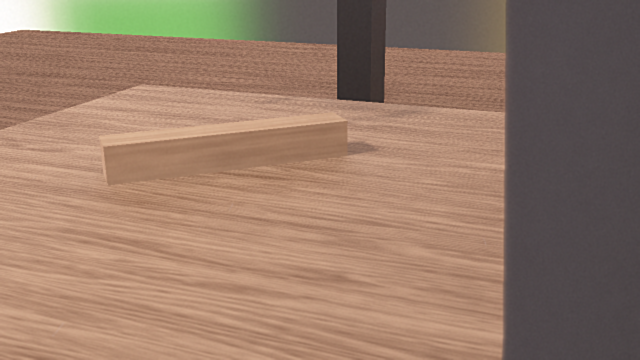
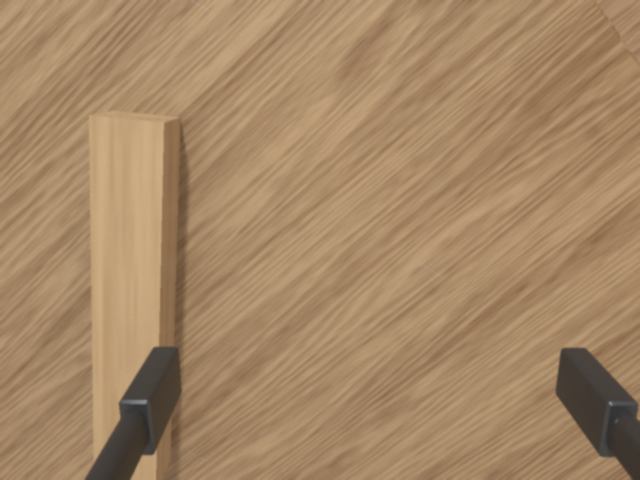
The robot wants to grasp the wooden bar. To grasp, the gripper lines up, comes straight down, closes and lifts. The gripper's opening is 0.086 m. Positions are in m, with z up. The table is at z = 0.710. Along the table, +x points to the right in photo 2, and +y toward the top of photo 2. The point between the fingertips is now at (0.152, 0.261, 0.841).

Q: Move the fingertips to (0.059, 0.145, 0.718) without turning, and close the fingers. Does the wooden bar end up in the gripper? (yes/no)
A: yes
